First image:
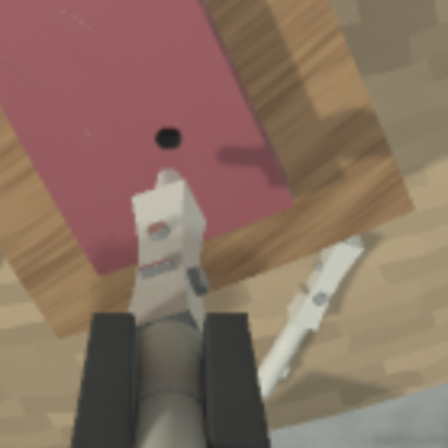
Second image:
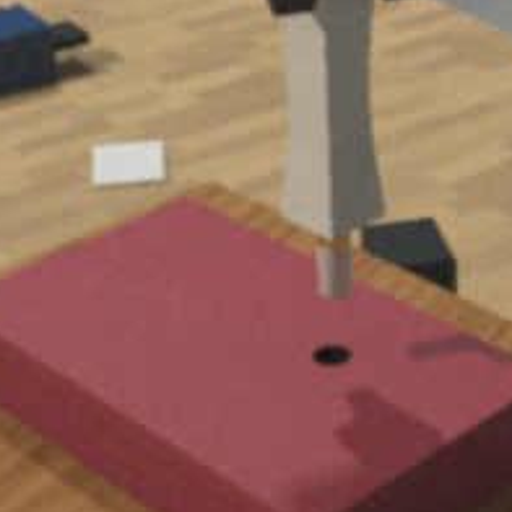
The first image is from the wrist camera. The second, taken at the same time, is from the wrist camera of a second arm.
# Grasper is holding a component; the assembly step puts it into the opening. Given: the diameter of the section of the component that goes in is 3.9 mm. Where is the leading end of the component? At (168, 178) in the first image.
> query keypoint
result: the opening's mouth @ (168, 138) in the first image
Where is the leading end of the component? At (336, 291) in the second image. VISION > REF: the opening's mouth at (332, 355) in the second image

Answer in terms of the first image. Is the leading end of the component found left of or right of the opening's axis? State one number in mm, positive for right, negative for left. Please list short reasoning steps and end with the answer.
Tip at (168, 178), opening at (168, 138)
Gap along the axis ≈ 10.5 mm
Pushed straight in, it lands at (168, 149)
Its miss has a component of 0.2 px right
Scale that way ≈ 5.62 px/mm
Offset = 0.2 / 5.62 = 0.0 mm
So: 0.0
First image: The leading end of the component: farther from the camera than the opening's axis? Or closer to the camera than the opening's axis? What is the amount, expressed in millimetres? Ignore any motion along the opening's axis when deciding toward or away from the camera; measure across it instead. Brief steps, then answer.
The first image: tip at (168, 178), opening at (168, 138)
The second image: tip at (336, 291), opening at (332, 355)
Let g be the gap along the axis, d the offset away from the first image's camera, and s the offset to the right in the first image
s ≈ 0.0 mm
In the first image it looks 6.8 mm out along the axis: 0.46 g + 0.89 d = 6.8
In the second image it looks 7.6 mm out along the axis: 0.84 g - 0.51 d + 0.17 s = 7.6
Solving: g = 10.4 mm, d = 2.3 mm
So: farther, 2.3 mm
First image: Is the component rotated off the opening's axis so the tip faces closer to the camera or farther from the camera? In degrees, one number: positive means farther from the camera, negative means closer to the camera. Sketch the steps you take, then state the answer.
Tip at (168, 178)
50 mm back along its center line: (169, 377)
If it were straight, that would be at (169, 377)
The difference has a component of 0.0 px closer to the camera
At about 5.8 px/mm, that's 0.0 / 5.8 = 0.0 mm
Its tail end leans asin(0.0 / 50) = 0° that way
So: 0
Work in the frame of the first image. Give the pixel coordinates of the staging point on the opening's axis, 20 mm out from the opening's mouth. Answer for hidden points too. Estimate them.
(168, 195)
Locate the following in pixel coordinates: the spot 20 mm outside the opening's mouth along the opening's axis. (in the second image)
(326, 213)
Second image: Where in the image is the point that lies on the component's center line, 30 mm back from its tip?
(328, 64)
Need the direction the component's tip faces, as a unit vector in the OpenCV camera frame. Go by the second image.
[-0.01, 0.92, 0.39]
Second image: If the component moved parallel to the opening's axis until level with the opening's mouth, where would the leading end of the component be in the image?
(338, 364)
